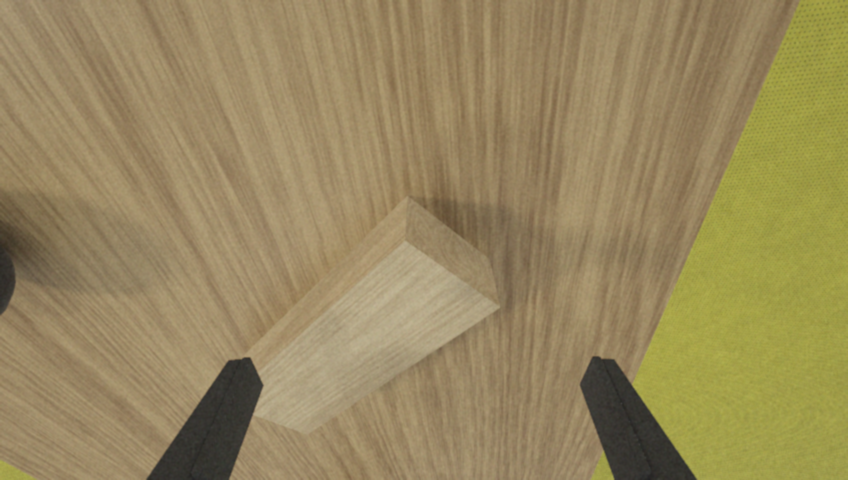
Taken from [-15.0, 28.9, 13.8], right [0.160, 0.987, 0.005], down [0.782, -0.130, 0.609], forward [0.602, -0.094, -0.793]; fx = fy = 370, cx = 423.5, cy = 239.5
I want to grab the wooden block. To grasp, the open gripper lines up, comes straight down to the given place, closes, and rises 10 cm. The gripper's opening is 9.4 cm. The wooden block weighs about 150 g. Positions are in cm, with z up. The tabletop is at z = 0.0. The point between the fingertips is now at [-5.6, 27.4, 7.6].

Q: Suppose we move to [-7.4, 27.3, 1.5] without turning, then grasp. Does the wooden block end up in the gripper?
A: No.
